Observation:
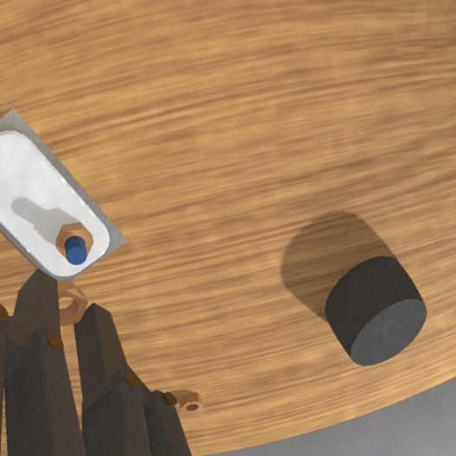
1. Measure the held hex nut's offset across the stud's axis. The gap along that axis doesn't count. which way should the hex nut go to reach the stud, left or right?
right
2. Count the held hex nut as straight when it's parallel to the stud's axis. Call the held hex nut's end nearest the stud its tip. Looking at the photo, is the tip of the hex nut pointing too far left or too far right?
It's pointing too far left.
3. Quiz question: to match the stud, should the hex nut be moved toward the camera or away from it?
Toward it
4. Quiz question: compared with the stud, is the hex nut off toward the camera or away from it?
Away from it
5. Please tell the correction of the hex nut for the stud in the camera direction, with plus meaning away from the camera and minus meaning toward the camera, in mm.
-3.5 mm
